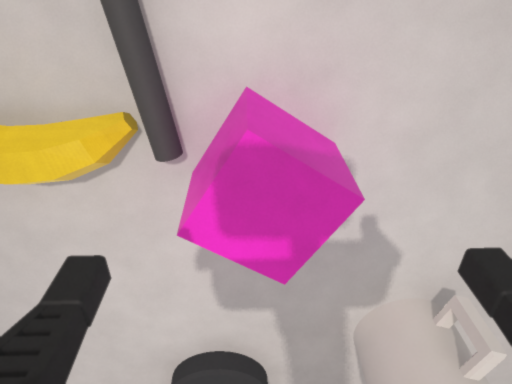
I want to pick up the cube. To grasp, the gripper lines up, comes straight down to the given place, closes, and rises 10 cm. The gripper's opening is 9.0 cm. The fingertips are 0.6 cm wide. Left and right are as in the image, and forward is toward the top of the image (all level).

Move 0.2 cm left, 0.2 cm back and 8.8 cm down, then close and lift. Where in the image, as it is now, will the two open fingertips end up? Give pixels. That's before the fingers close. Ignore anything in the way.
(165, 136) and (358, 134)

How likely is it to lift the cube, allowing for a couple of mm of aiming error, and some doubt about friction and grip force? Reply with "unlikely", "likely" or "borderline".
unlikely
